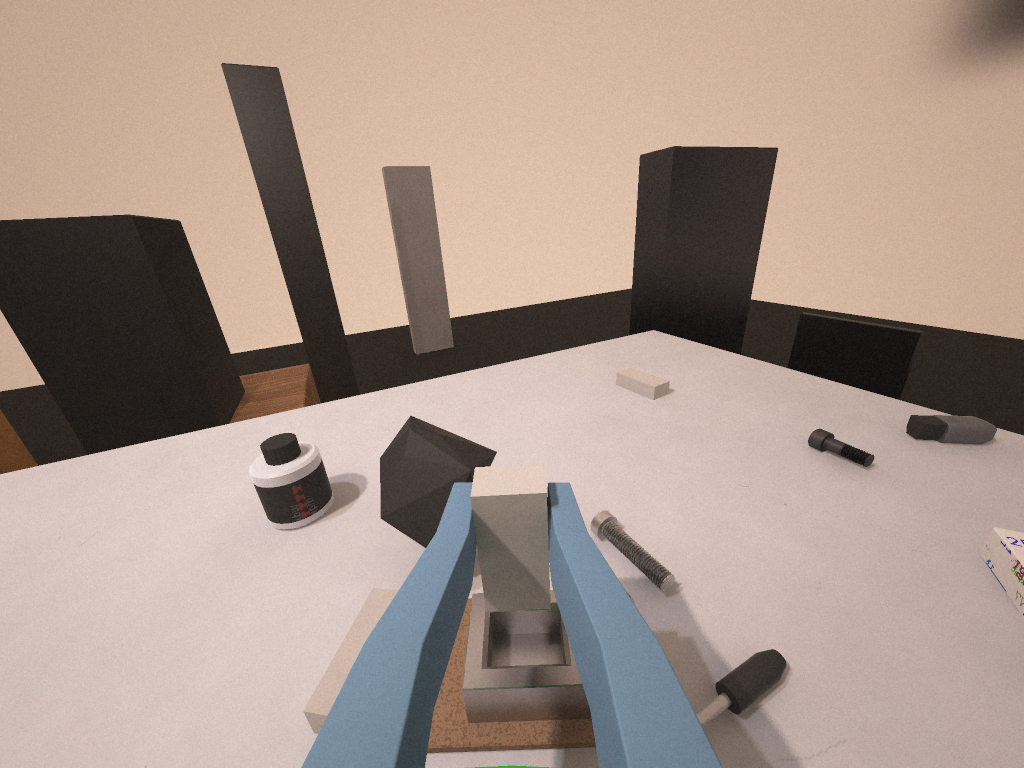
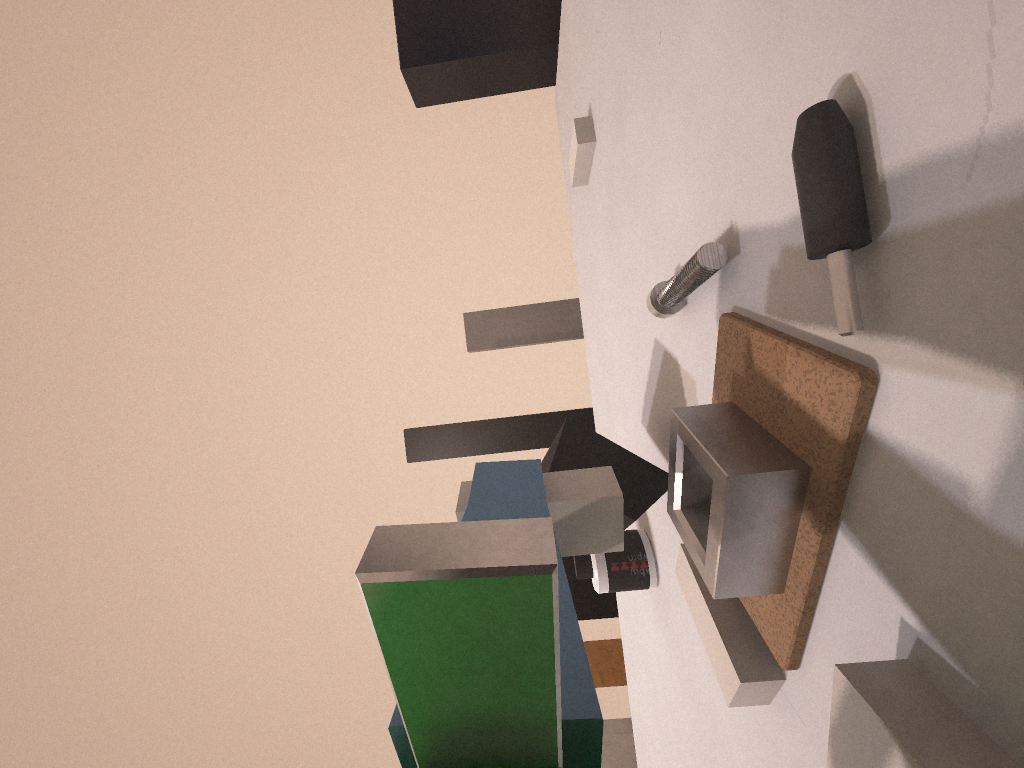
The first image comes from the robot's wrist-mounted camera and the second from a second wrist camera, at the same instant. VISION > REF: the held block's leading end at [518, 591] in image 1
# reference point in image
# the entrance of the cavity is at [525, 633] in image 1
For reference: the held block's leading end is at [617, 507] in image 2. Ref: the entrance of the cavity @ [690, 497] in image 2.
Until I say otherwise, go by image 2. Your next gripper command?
It's lined up and straight, so guide it straight in.
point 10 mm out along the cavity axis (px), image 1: [523, 616]
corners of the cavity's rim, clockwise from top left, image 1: [489, 609], [559, 606], [566, 660], [486, 663]
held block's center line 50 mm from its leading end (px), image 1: [509, 482]
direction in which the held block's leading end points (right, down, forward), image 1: [0.06, 0.92, 0.40]
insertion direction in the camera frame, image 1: [0.07, 0.92, 0.39]
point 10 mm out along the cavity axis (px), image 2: [659, 500]
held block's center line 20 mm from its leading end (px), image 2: [557, 513]
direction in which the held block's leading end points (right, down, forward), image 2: [0.99, -0.12, -0.05]
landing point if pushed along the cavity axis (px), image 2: [689, 500]
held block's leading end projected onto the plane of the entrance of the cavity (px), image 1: [521, 632]
